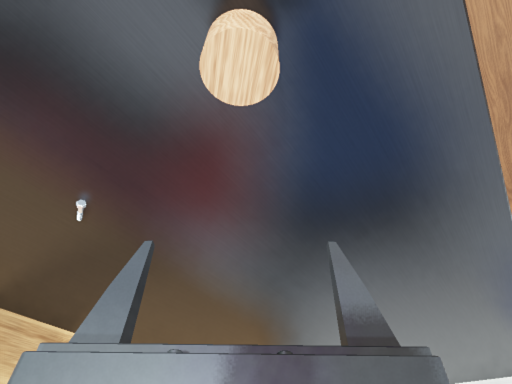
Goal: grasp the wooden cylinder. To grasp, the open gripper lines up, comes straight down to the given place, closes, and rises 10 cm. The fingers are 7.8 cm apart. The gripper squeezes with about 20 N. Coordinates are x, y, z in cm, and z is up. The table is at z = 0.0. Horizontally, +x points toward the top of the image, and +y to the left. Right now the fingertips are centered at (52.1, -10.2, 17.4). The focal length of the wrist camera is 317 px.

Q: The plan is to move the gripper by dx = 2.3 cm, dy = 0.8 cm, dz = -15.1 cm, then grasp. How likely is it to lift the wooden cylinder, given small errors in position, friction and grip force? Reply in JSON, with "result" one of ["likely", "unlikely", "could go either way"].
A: {"result": "likely"}

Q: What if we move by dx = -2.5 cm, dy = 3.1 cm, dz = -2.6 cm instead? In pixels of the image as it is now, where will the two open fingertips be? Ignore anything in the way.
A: (120, 228) and (258, 228)

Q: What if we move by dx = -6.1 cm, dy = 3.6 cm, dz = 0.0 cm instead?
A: (117, 301) and (249, 302)

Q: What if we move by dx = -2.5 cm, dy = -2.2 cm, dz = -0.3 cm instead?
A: (208, 266) and (360, 267)

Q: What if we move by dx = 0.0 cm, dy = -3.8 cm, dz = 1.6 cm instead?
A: (234, 275) and (424, 277)
